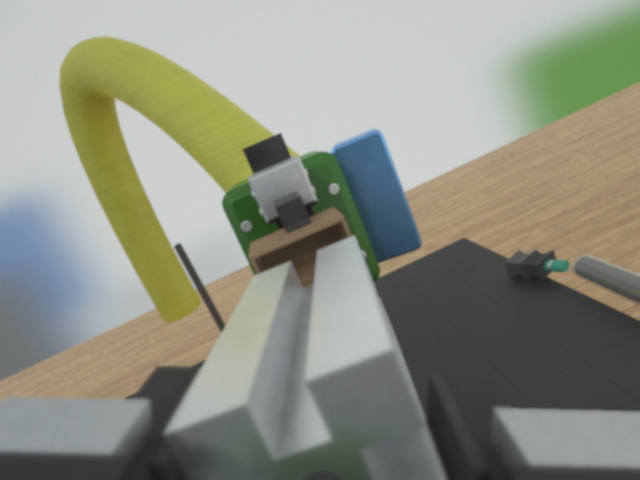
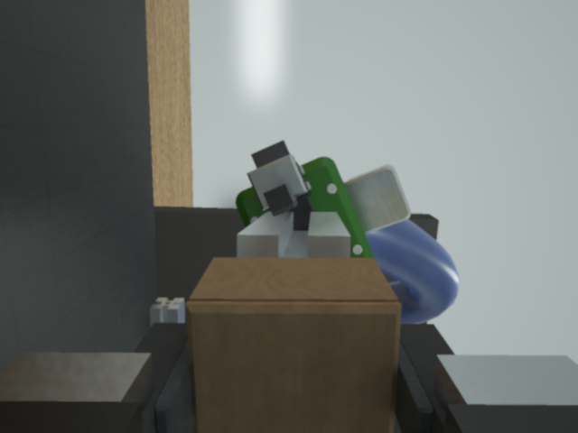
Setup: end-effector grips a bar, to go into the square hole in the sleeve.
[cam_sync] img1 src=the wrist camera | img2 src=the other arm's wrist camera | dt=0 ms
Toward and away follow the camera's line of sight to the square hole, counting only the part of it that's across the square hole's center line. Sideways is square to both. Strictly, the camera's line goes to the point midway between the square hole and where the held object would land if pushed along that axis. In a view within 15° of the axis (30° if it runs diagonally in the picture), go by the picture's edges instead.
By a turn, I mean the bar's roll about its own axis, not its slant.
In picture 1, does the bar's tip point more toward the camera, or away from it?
away
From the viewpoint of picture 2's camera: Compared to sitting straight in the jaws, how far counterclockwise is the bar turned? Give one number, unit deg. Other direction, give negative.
-24
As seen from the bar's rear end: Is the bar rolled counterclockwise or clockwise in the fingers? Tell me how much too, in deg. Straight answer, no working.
24° counterclockwise
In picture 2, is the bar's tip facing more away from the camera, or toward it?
toward
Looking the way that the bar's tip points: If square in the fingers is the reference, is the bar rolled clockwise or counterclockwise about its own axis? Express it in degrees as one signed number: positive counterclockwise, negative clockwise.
24
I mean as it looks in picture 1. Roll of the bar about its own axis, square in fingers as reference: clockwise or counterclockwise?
counterclockwise
